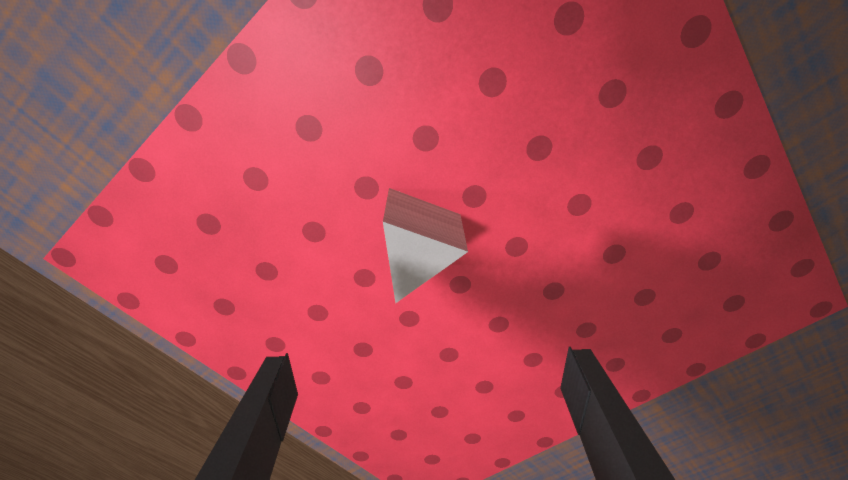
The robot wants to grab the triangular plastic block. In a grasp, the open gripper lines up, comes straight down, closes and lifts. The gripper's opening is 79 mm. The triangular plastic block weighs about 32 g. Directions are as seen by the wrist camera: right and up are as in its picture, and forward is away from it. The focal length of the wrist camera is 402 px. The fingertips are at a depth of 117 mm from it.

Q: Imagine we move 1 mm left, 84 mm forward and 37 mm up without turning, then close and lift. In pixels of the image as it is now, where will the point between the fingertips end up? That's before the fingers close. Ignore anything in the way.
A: (425, 243)

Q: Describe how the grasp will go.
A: It's held firmly, and lifts cleanly.

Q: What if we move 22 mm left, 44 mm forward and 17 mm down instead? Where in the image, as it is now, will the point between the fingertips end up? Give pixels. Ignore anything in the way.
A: (373, 378)

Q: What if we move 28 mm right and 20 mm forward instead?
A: (508, 352)

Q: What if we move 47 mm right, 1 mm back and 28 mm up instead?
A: (591, 276)

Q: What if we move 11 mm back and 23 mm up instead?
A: (429, 295)
